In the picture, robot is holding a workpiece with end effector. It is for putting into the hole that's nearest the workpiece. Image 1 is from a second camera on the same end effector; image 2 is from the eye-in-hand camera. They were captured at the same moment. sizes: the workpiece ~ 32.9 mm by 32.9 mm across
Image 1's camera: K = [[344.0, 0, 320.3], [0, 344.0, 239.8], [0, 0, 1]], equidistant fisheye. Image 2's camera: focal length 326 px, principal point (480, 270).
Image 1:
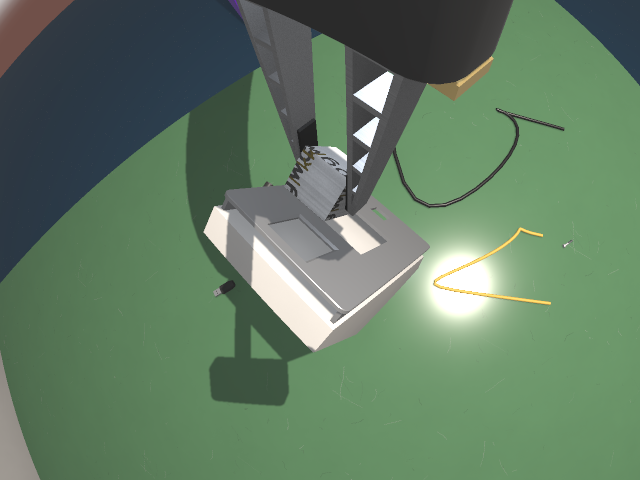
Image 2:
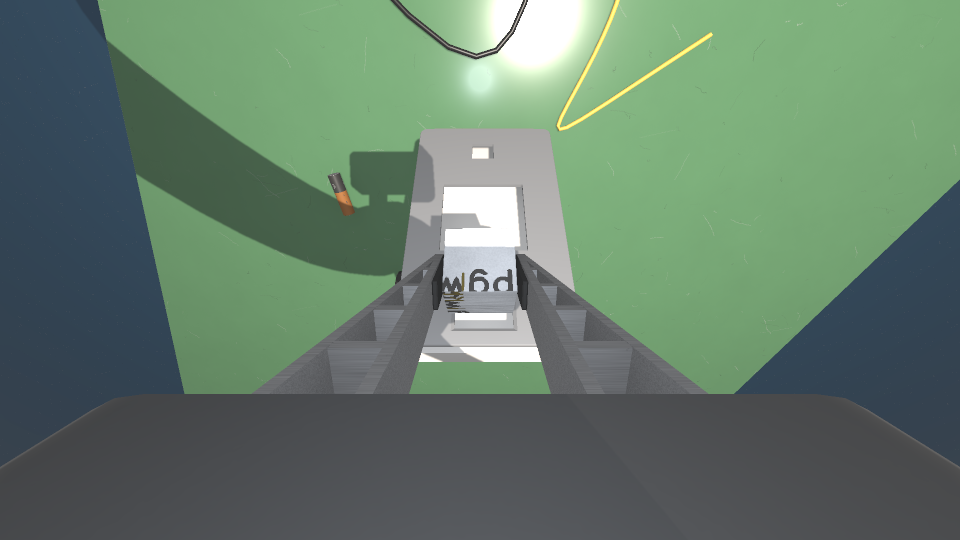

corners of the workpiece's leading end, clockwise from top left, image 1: (283, 186), (315, 182), (352, 213), (323, 221)
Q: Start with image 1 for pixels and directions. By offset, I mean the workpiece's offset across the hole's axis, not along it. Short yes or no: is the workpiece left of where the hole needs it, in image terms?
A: Yes
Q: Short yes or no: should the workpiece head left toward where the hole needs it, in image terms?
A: No
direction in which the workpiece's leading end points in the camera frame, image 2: [0.02, 0.46, 0.89]
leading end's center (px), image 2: (480, 283)
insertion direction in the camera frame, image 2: [0.00, 0.49, 0.87]
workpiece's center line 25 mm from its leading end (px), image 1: (339, 166)
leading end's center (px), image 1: (319, 200)
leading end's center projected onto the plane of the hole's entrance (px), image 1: (298, 234)
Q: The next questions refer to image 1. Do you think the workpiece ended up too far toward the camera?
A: Yes
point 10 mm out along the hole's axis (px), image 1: (310, 223)
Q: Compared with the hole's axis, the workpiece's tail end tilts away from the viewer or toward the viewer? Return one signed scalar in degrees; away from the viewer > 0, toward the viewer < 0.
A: -2
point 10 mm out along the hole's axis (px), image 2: (484, 293)
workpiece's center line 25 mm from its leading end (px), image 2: (479, 261)
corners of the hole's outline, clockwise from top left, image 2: (456, 275), (511, 275), (513, 327), (454, 327)
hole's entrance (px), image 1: (302, 235)
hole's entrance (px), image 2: (483, 300)
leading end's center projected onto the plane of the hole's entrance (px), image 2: (480, 304)
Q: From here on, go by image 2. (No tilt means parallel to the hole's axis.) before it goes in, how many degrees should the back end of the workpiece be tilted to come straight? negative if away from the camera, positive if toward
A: -2°
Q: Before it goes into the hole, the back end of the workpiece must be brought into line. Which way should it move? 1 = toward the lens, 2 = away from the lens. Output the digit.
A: 2
